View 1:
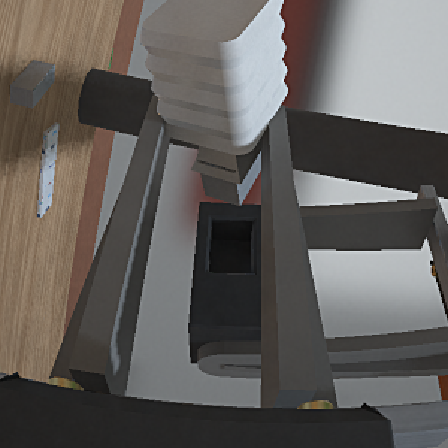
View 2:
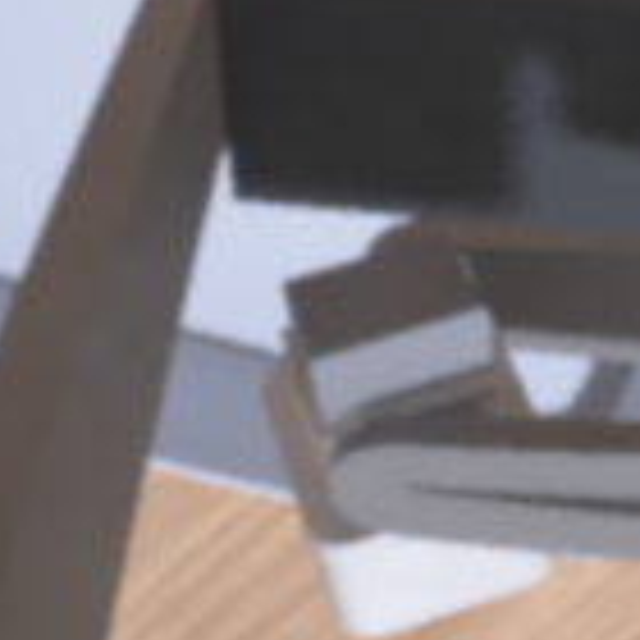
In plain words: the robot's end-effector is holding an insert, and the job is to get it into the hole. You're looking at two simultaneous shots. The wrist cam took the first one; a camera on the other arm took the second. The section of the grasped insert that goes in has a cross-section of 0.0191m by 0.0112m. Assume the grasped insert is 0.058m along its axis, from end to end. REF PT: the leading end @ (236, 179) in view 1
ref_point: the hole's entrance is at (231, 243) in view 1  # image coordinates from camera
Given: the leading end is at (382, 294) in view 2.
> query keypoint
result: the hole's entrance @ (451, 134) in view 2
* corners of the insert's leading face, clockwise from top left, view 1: (233, 154), (265, 162), (240, 206), (207, 195)
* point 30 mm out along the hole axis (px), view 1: (236, 176)
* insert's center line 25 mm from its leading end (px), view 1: (227, 115)
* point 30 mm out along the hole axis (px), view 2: (447, 343)
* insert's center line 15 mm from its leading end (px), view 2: (395, 369)
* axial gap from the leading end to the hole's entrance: 2.25 cm
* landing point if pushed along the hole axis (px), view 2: (379, 131)
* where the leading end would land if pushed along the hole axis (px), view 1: (233, 227)

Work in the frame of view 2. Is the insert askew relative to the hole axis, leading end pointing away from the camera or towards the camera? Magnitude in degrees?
towards, 8 degrees

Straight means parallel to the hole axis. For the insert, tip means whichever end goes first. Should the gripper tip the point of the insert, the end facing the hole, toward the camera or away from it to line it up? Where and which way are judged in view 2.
Away from it

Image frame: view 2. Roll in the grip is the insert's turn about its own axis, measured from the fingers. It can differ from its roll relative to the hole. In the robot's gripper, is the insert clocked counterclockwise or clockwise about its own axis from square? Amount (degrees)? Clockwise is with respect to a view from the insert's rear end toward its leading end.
clockwise, 23 degrees

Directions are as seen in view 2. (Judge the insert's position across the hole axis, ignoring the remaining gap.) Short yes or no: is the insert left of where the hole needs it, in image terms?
Yes

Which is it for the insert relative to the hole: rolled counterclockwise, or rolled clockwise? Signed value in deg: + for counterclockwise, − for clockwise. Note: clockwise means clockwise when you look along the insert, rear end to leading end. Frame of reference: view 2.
-24
